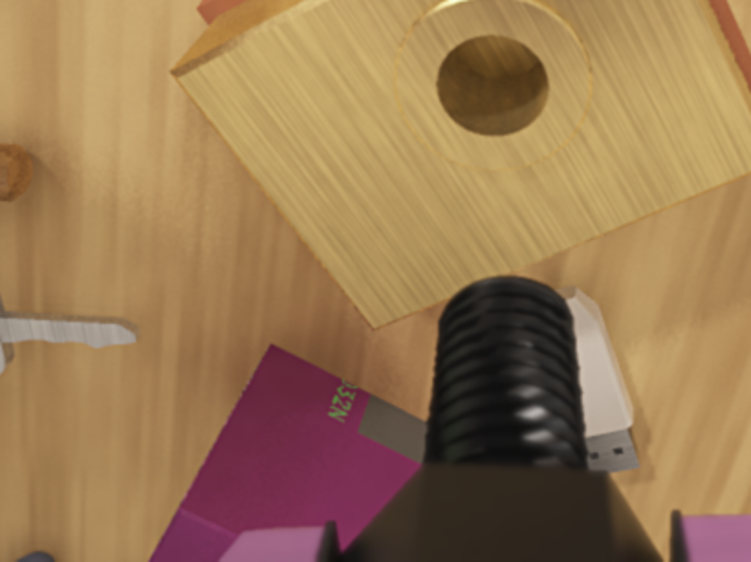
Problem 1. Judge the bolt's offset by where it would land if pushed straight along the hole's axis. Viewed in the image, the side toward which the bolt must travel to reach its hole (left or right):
Left

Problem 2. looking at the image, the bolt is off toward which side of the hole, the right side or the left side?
the right side

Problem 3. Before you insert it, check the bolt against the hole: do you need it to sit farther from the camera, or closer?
Closer

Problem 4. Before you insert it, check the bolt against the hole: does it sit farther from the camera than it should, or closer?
Farther

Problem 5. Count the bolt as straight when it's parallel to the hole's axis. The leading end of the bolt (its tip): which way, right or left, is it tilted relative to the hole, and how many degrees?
Left, 2.2°
